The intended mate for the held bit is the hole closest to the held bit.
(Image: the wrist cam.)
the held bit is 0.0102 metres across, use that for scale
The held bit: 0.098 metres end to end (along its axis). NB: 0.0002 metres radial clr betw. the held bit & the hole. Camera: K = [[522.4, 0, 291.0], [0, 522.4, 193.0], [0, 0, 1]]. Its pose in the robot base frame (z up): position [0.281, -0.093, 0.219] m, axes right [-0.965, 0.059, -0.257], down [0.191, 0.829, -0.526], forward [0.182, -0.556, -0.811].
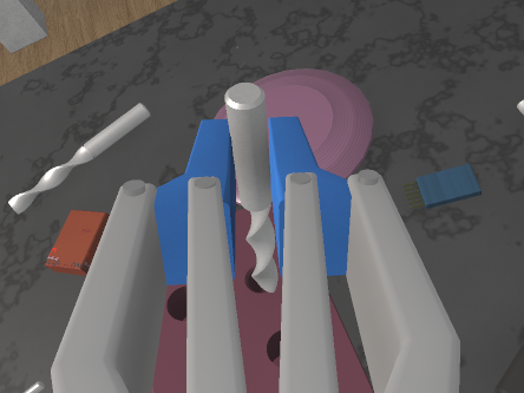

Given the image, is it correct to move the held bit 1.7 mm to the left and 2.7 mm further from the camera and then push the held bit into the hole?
Yes. It's already straight, so go ahead.
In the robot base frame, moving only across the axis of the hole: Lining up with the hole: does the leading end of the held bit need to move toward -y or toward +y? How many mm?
-y, 2.6 mm
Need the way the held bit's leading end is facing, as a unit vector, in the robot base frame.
[0.25, 0.08, -0.97]
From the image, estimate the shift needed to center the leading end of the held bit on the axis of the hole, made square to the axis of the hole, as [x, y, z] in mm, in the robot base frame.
[1.9, -2.6, 0.3]
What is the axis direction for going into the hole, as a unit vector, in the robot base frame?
[0.25, 0.08, -0.97]
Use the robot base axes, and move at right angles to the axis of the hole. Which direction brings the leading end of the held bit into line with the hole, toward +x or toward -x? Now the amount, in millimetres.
+x, 1.9 mm
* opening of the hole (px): [260, 278]
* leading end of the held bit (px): [265, 283]
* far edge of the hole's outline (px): [259, 267]
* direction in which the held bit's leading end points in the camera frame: [0.02, 0.62, 0.78]
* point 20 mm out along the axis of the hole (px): [257, 252]
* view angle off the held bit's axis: 29 degrees
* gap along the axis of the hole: 0.2 mm
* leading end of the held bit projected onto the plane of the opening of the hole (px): [265, 284]
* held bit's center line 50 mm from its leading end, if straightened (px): [257, 209]
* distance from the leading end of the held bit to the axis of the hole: 3.2 mm
